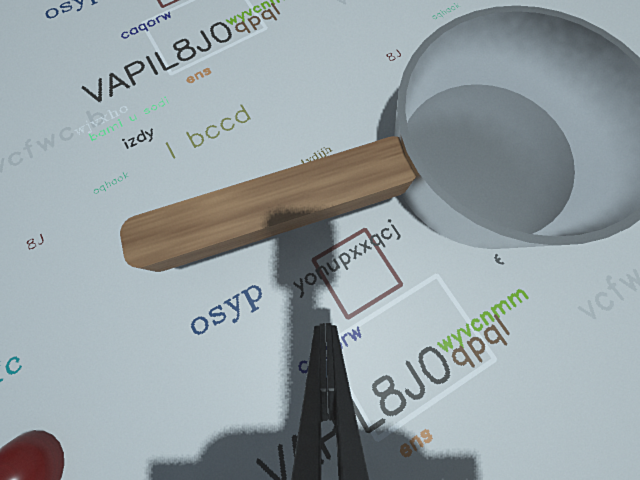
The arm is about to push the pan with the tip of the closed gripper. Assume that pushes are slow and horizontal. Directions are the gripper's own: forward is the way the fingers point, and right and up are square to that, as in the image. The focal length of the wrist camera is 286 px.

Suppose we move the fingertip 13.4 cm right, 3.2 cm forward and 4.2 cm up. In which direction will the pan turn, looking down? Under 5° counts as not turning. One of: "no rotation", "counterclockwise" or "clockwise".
counterclockwise

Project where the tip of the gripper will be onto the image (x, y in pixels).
[636, 199]

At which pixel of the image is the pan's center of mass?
[477, 152]

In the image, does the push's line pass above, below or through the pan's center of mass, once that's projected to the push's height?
Below it

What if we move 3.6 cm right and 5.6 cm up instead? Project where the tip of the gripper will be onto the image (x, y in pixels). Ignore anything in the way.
[439, 191]

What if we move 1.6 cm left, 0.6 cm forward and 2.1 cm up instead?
[282, 282]
